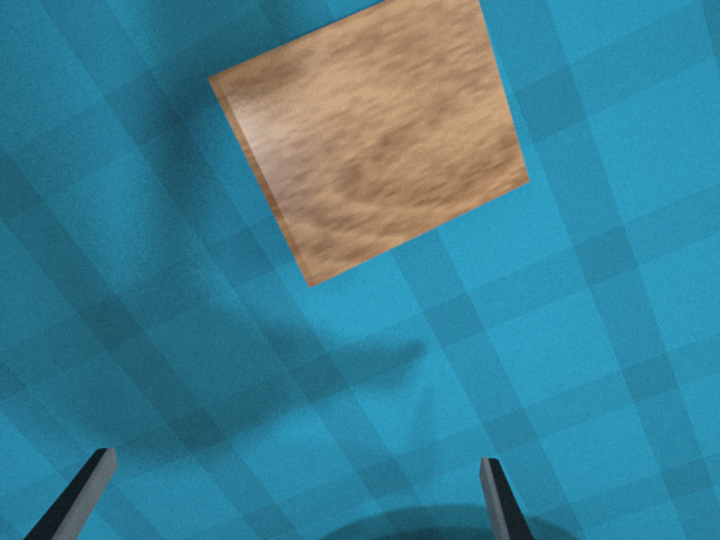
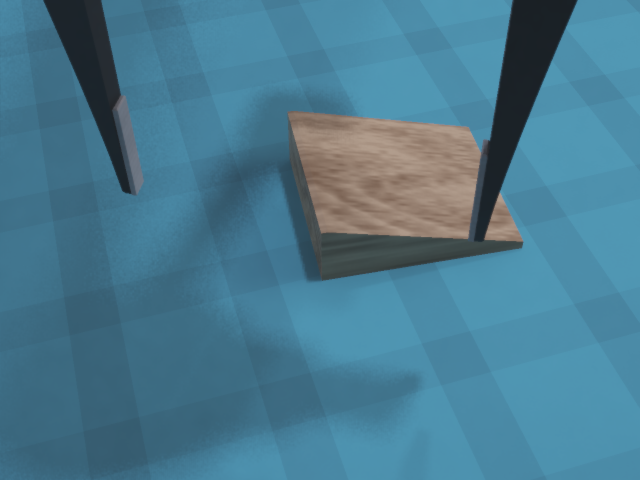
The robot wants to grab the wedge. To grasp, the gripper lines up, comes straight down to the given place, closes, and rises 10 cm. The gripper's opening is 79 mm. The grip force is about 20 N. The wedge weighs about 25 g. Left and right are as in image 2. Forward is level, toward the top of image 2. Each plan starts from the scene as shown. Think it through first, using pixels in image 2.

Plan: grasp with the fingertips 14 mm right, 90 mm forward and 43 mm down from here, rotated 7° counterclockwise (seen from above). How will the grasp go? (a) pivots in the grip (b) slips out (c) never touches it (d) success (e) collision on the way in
Open fingertips: [234, 104] and [468, 113]
Their height above the table: 12 mm
Way in: clear.
Between the pads: nothing. They close 2 mm to the side of it.
Answer: c

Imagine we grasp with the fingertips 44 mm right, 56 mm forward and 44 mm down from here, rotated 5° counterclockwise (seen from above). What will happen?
Open fingertips: [323, 170] and [578, 187]
Their height above the table: 11 mm
Way in: a finger hits the wedge at [313, 155].
Answer: A finger hits the wedge on the way in.
